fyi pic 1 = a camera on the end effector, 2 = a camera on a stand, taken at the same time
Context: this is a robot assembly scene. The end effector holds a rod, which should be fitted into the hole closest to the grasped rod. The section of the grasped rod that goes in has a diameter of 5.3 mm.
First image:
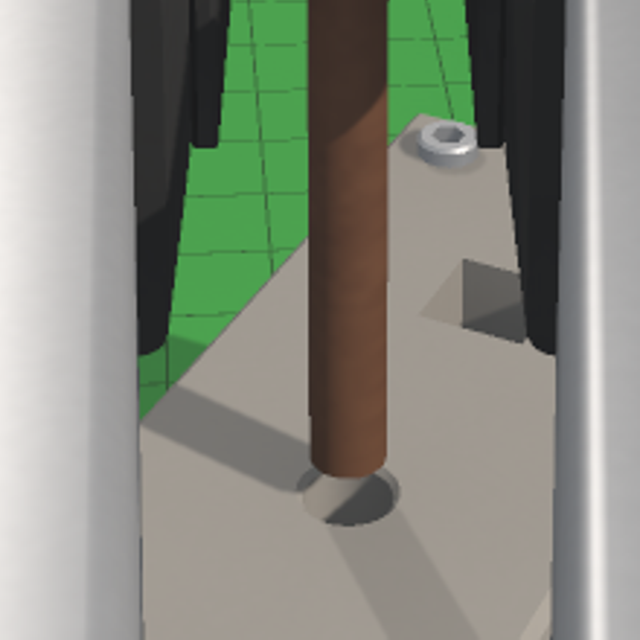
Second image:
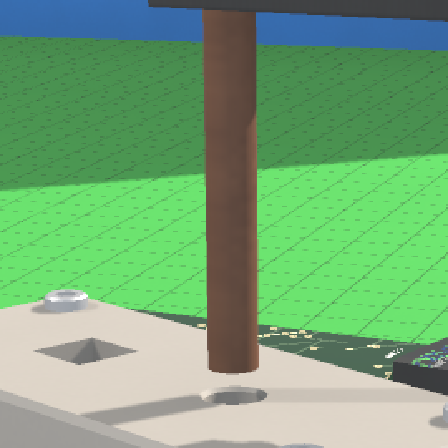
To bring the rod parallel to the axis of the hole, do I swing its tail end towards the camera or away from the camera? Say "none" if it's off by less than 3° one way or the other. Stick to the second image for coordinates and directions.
none
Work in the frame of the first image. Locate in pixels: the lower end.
[348, 454]
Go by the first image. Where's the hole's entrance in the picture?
[348, 491]
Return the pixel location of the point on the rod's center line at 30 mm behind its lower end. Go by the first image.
[348, 60]
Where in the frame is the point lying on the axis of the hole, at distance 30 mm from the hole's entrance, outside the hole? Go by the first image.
[348, 101]
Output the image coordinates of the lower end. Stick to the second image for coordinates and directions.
[233, 367]
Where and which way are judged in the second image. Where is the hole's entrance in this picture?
[233, 395]
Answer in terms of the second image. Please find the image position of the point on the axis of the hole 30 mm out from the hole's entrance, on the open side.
[230, 108]
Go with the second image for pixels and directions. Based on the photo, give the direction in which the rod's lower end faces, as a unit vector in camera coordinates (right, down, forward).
[0.01, 0.94, 0.33]
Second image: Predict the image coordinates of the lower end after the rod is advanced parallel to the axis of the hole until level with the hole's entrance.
[233, 395]
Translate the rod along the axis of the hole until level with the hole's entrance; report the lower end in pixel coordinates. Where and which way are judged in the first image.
[348, 491]
